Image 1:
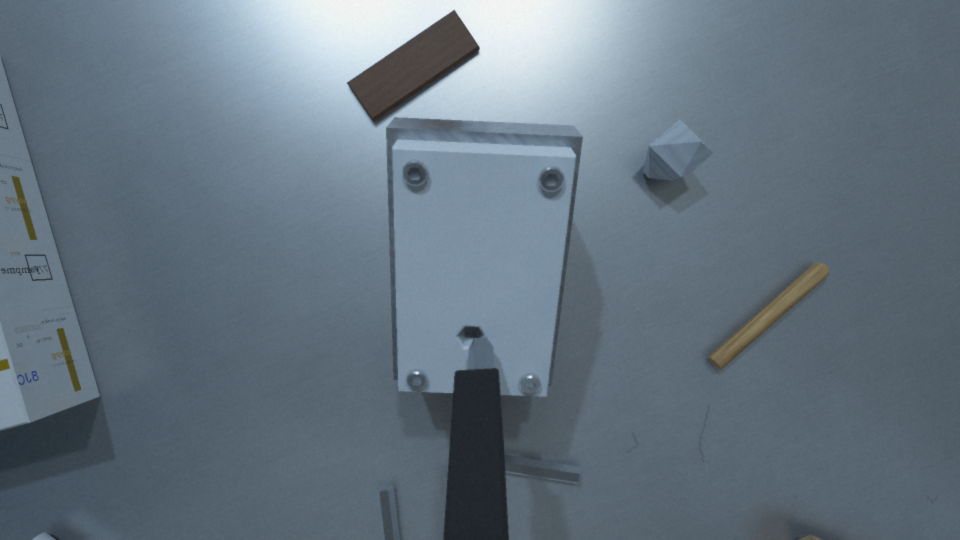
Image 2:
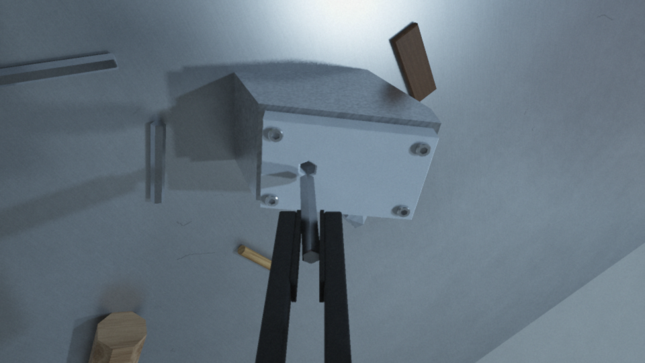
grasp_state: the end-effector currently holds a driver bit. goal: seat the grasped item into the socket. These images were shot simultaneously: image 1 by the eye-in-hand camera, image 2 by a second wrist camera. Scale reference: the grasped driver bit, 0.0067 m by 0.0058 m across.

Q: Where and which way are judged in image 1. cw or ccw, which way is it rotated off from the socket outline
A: ccw
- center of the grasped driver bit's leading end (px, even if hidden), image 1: [481, 346]
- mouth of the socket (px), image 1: [471, 337]
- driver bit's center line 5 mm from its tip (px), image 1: [481, 356]
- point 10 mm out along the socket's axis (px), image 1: [470, 358]
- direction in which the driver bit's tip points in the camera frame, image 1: [0.00, -0.39, 0.92]
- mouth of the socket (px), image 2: [307, 169]
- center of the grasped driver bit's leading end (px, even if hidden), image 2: [306, 179]
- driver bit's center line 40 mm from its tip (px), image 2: [310, 246]
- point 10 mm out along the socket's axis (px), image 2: [307, 182]
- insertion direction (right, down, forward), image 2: [-0.02, -0.56, 0.83]
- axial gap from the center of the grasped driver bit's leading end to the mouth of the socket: 4.1 mm
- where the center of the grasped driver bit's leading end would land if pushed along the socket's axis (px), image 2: [306, 174]
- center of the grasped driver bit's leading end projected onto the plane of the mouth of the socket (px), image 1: [481, 338]
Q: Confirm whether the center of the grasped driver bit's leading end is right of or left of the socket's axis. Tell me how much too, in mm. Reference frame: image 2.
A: left, 0.2 mm
